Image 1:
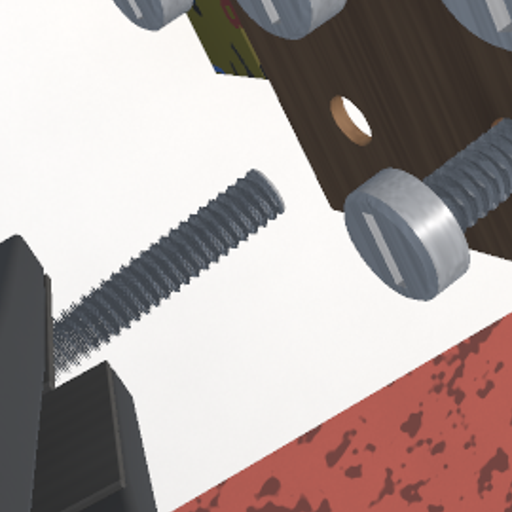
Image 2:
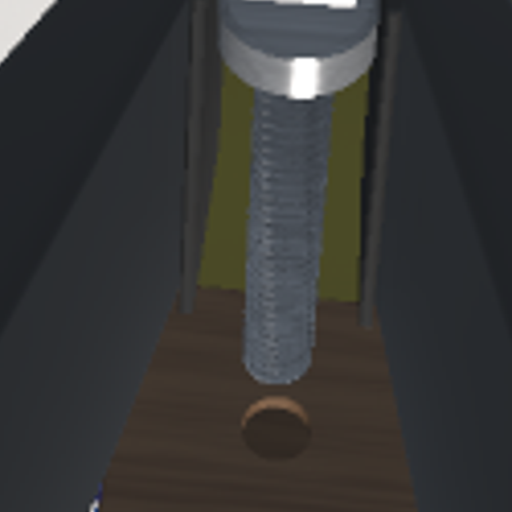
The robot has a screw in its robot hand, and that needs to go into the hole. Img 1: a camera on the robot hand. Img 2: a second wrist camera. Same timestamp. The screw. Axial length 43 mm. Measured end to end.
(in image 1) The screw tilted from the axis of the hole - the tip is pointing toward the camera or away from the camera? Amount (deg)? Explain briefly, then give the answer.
If it were straight, the screw would be seen about 69° from end-on
It's seen about 74° from end-on
Its tail end leans 74 - 69 = 5° away from the camera, so its tip points toward the camera
Answer: toward, 5 degrees
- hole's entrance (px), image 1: (350, 121)
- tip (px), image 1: (268, 189)
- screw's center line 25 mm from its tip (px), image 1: (81, 330)
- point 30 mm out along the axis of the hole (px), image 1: (132, 279)
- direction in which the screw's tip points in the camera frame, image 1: [0.79, -0.59, 0.14]
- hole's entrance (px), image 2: (277, 428)
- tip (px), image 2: (277, 358)
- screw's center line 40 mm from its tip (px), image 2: (297, 27)
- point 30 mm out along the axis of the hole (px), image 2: (305, 241)
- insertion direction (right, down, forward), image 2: [-0.11, 0.64, 0.76]
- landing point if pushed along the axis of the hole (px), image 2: (267, 427)
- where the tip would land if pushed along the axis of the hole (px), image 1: (353, 128)
